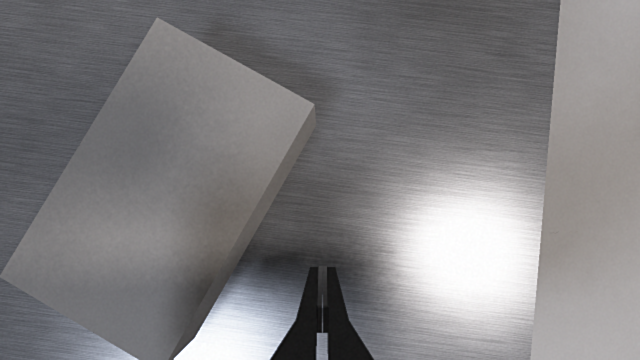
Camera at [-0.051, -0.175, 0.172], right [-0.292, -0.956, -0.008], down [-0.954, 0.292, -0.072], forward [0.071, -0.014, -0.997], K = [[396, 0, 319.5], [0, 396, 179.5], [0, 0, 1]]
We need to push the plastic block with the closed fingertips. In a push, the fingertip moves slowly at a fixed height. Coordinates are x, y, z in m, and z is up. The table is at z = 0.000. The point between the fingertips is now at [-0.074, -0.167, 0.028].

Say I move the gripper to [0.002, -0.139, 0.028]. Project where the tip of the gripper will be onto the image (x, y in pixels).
[188, 101]

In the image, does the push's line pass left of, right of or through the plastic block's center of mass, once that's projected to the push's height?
Right of it

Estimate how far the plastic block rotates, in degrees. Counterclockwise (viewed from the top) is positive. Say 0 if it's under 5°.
39
